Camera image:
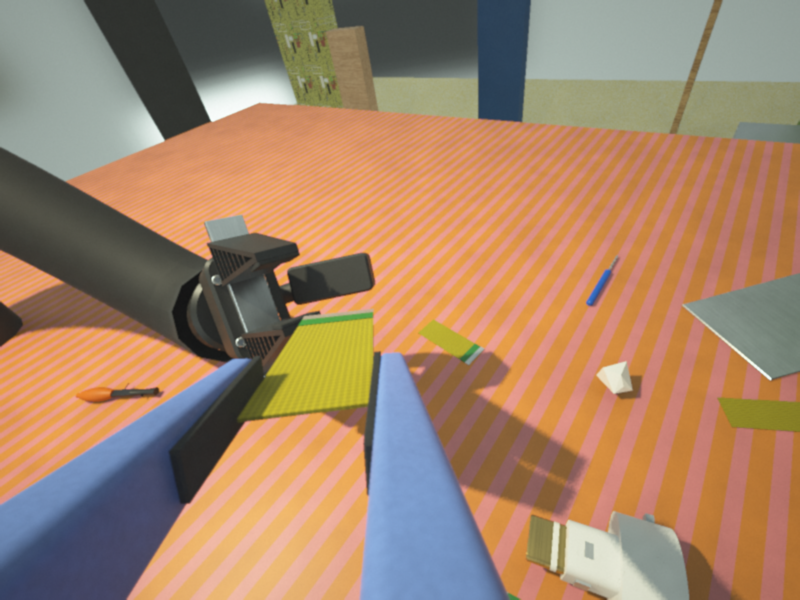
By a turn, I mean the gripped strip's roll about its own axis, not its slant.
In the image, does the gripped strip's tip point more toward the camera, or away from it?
away

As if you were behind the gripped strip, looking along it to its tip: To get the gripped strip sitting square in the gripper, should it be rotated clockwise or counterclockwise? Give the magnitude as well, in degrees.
3 degrees clockwise

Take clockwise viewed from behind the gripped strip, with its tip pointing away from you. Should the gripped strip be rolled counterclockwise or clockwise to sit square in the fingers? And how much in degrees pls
3 degrees clockwise

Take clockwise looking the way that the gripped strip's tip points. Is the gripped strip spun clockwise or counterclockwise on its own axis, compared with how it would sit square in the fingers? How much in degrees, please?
3 degrees counterclockwise

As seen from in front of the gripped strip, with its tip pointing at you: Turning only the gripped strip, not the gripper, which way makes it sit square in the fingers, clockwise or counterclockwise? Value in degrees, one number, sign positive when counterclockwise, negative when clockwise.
3
